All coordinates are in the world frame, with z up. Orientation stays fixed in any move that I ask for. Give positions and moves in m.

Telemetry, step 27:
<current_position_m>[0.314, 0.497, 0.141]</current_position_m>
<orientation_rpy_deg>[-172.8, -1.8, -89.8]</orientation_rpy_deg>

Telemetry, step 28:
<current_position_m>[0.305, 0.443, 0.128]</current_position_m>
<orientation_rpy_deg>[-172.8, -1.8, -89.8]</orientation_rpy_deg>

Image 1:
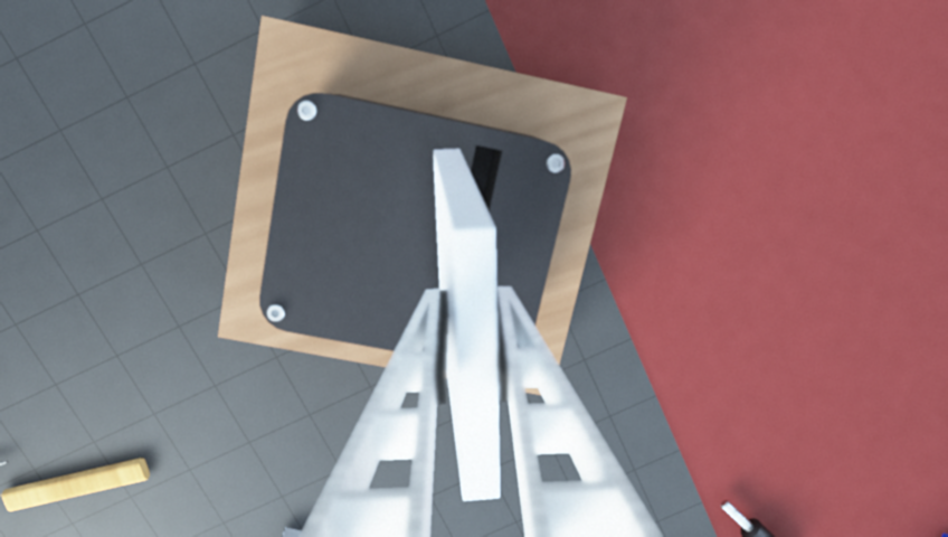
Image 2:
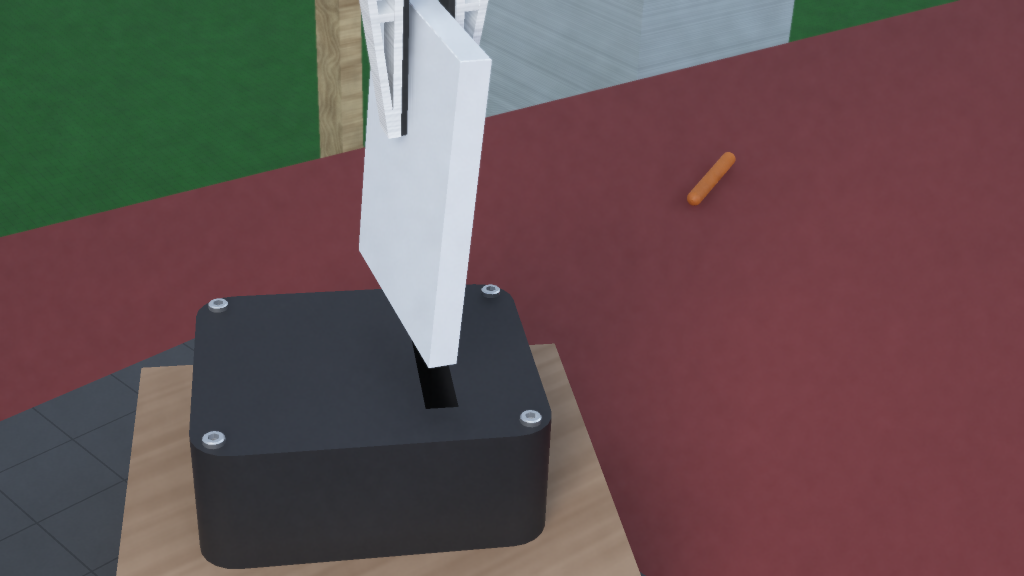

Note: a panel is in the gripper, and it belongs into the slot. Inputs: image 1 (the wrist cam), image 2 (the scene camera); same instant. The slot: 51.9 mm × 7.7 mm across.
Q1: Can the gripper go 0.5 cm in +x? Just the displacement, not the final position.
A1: [0.005, 0.000, 0.000]
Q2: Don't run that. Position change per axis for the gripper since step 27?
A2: [-0.009, -0.054, -0.013]
